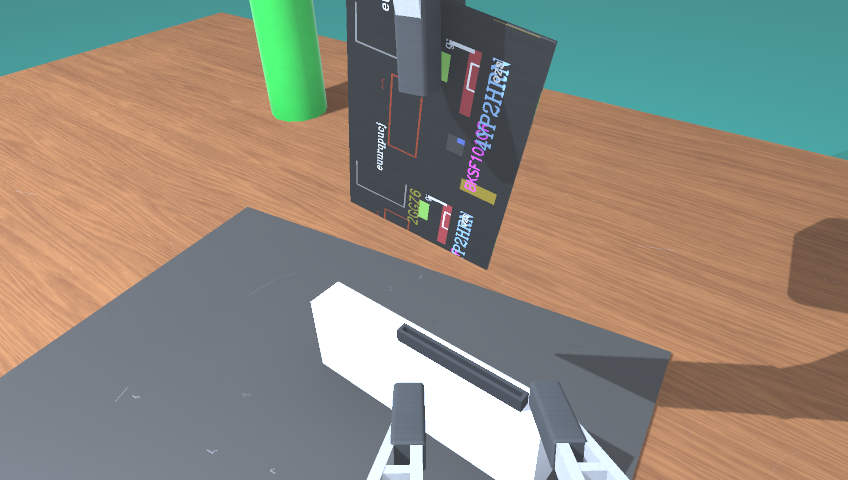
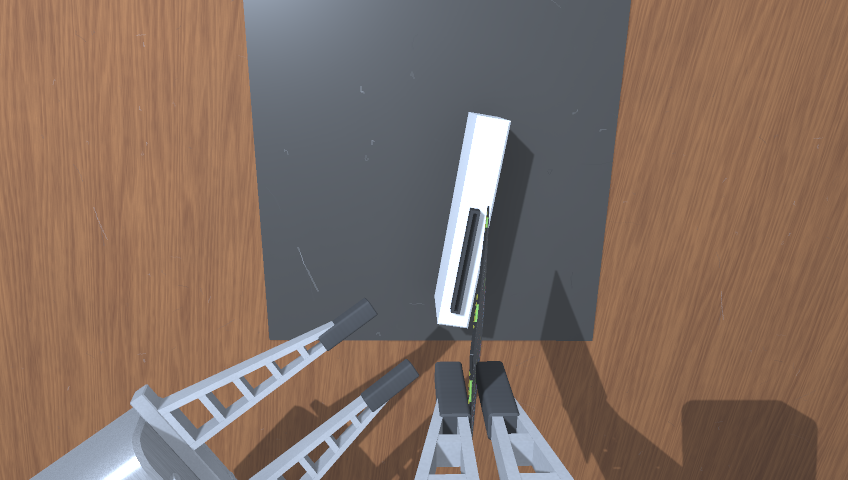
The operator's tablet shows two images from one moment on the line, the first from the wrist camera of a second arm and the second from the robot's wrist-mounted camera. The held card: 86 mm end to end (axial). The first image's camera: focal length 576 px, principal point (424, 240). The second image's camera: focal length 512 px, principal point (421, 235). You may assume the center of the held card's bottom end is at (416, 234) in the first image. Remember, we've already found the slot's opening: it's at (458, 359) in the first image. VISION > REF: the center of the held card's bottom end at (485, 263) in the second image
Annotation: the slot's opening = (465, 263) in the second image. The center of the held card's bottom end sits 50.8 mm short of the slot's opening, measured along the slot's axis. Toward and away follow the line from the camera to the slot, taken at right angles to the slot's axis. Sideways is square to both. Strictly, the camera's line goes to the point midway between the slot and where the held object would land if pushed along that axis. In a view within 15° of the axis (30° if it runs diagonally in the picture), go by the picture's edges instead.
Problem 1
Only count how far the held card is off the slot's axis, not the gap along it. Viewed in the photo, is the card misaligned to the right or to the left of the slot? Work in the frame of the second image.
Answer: Right
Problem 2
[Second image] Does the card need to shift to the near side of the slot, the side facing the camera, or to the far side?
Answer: far
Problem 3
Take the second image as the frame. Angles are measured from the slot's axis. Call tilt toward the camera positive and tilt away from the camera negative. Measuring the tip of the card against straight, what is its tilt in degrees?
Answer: +9°
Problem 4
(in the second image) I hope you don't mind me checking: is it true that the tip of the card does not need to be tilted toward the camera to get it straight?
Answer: Yes
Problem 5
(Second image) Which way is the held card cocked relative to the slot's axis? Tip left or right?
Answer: Right
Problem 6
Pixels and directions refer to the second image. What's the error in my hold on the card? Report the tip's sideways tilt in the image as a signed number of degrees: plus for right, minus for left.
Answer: 14°
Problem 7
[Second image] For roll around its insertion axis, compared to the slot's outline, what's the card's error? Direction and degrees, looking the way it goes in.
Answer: Counterclockwise 10°
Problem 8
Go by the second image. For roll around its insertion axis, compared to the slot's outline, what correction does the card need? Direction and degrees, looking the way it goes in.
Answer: Clockwise 10°
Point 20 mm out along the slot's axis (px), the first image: (458, 321)
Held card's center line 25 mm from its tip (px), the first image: (423, 184)
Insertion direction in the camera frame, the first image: [0.03, 0.80, 0.60]
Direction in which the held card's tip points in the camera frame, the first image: [-0.09, 0.61, 0.79]
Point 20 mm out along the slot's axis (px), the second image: (469, 277)
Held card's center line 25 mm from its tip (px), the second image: (482, 298)
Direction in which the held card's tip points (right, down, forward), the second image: [0.16, -0.49, 0.86]
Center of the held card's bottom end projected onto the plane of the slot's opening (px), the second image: (472, 231)
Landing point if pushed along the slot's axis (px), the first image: (421, 338)
